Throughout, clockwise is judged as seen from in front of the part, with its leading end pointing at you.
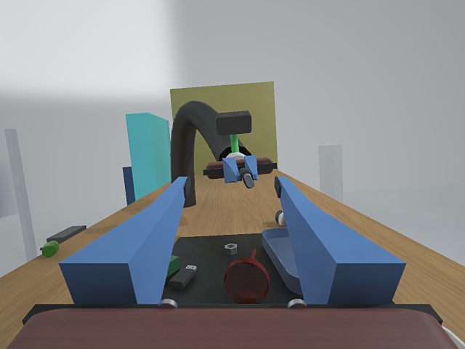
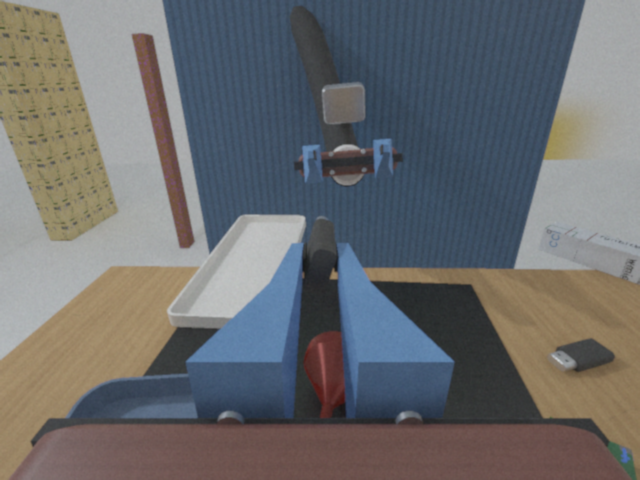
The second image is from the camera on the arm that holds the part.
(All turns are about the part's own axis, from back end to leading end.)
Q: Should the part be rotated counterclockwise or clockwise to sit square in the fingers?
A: Clockwise
